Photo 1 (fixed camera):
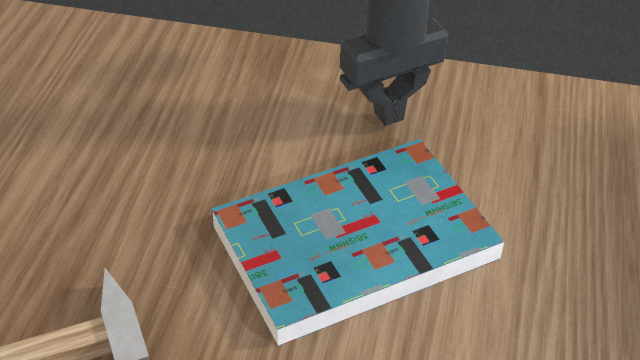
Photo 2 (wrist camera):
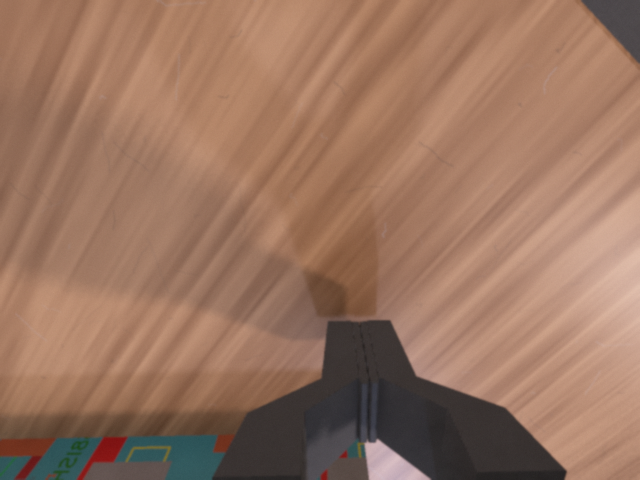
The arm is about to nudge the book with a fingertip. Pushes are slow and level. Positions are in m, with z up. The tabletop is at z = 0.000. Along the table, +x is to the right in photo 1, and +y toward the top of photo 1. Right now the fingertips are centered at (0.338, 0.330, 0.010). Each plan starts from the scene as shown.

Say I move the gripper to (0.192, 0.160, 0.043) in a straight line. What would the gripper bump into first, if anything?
Nothing

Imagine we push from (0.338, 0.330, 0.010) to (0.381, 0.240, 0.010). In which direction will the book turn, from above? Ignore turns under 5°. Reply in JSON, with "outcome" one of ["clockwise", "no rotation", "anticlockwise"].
{"outcome": "clockwise"}

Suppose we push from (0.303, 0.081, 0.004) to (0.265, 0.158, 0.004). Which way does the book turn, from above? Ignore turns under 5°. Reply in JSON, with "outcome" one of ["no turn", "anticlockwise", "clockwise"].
{"outcome": "clockwise"}
